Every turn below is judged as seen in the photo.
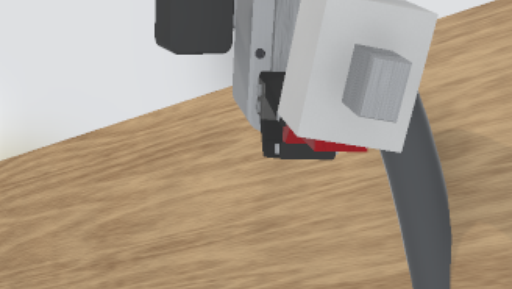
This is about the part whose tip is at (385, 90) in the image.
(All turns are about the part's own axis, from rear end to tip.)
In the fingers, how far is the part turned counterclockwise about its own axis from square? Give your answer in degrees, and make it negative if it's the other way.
-8

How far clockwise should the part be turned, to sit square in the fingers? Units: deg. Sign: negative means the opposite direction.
-8

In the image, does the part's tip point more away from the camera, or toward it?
toward
